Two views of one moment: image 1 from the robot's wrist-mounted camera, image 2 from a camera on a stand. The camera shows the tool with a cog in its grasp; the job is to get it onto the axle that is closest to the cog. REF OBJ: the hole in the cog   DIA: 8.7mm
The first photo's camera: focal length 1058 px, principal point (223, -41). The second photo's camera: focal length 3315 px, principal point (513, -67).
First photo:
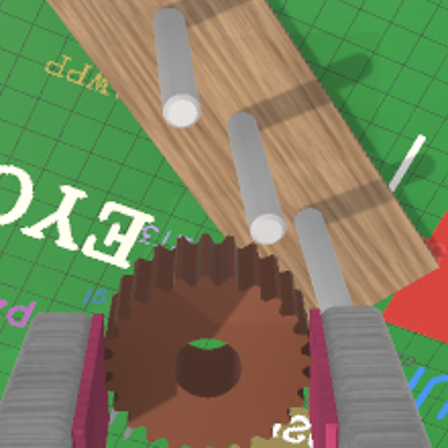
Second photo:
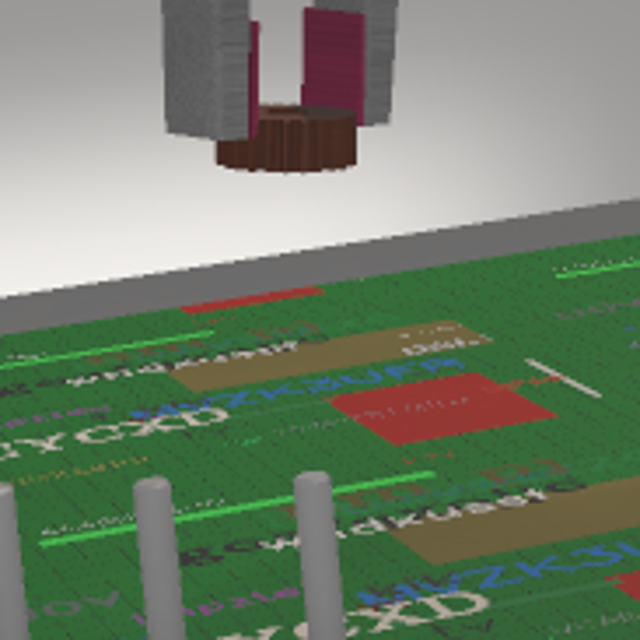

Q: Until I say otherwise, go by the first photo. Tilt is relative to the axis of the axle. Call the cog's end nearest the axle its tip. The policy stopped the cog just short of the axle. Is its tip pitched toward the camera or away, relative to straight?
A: Its tip is pitched away from the camera.
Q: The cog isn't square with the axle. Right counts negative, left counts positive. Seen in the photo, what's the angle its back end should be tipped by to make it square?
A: -5°
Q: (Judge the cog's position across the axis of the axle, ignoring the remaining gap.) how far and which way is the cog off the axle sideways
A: 1 mm left
